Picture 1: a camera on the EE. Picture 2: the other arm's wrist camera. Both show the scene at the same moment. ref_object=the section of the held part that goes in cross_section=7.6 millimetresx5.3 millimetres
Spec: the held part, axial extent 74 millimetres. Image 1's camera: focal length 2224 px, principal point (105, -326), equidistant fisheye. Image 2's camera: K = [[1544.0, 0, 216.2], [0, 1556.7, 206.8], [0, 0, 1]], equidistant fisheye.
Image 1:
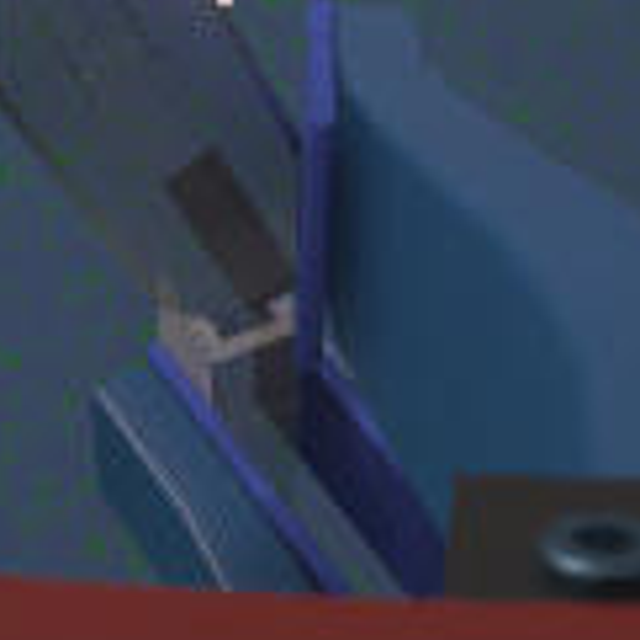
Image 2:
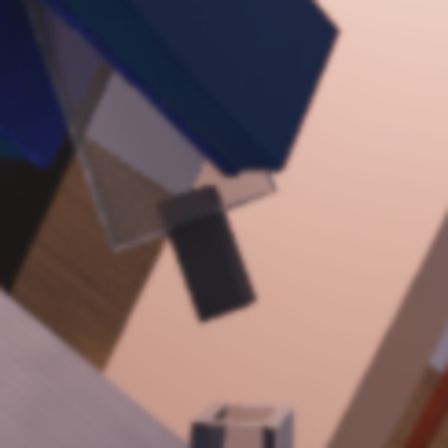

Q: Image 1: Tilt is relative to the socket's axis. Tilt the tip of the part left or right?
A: Left

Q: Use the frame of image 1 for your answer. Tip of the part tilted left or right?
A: Right

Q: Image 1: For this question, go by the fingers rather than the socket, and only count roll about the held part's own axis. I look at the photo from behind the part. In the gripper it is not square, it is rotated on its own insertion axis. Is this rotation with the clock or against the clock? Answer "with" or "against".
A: against

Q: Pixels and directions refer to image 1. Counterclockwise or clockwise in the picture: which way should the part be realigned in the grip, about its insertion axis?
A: clockwise

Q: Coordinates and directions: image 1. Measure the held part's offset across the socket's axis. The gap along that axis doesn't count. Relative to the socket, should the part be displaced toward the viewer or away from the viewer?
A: Away from the viewer

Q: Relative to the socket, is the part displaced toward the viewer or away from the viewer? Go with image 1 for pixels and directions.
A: Toward the viewer

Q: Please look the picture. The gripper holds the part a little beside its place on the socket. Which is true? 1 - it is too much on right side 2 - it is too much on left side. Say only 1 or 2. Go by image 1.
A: 1

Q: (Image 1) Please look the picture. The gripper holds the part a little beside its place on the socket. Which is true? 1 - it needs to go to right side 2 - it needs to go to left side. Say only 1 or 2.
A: 2

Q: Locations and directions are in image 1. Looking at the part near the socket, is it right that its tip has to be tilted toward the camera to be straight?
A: Yes
